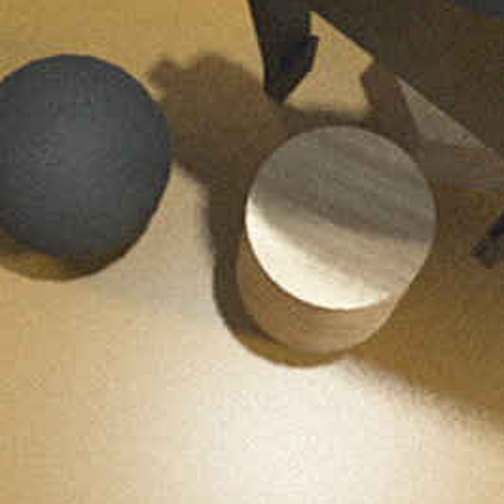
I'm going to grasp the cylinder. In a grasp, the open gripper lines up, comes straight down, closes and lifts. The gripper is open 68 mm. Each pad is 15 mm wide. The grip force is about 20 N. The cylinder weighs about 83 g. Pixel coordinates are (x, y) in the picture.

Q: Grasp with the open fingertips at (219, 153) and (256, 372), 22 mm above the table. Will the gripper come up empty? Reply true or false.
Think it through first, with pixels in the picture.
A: Way in: clear.
The fingers overlap it by 46 mm from their tips.
They meet a corner or a slope.
That's too steep for friction to hold.
Answer: true
